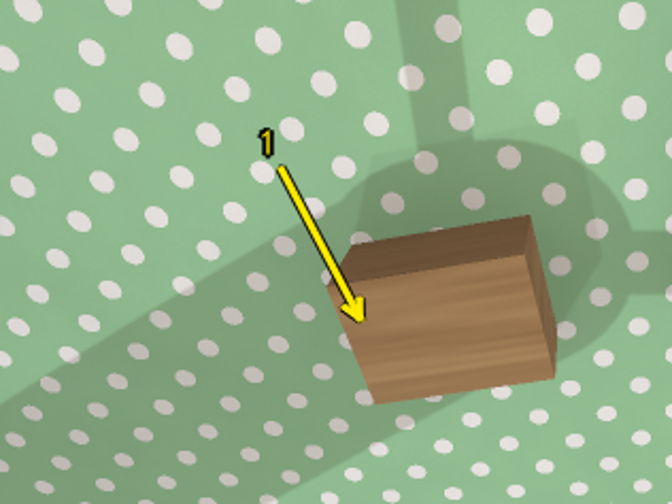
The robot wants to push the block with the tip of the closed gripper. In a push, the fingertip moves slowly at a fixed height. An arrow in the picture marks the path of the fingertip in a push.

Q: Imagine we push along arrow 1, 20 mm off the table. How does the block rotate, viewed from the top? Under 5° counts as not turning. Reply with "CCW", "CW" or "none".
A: CCW

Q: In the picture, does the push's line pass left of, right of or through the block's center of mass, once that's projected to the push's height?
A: Left of it

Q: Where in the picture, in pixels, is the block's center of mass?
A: (451, 310)

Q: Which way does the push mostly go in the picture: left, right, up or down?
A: down
